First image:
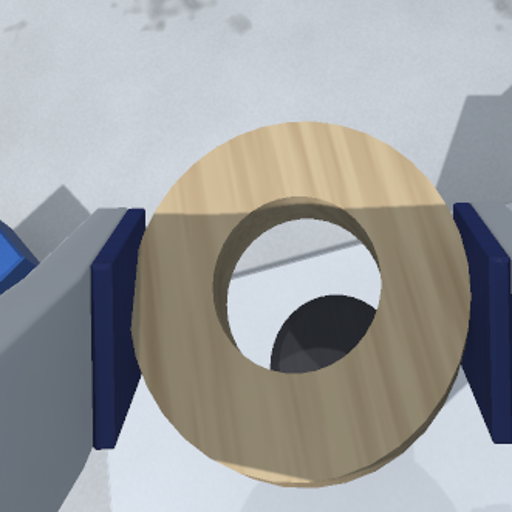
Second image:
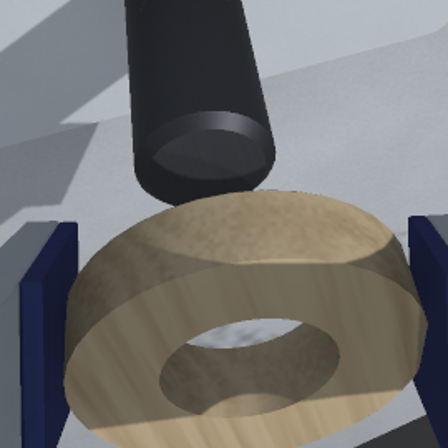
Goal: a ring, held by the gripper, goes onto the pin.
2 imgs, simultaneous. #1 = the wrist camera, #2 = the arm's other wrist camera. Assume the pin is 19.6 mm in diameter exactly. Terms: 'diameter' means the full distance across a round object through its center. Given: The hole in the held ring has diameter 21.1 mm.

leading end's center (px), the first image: (304, 297)
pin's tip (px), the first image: (334, 362)
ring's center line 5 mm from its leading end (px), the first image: (300, 287)
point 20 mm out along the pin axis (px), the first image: (318, 331)
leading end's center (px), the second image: (239, 301)
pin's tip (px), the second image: (206, 171)
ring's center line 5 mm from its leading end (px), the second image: (245, 338)
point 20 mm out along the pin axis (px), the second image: (226, 304)
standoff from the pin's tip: 0.0167 m
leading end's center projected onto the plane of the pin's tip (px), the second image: (222, 192)
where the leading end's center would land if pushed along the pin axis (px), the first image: (319, 326)

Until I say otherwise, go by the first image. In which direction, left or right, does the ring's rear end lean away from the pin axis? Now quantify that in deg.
right, 0.4 degrees

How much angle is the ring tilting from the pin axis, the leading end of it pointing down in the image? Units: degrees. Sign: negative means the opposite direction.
0.0

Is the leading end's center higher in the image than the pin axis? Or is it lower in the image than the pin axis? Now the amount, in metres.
higher, 0.0049 m
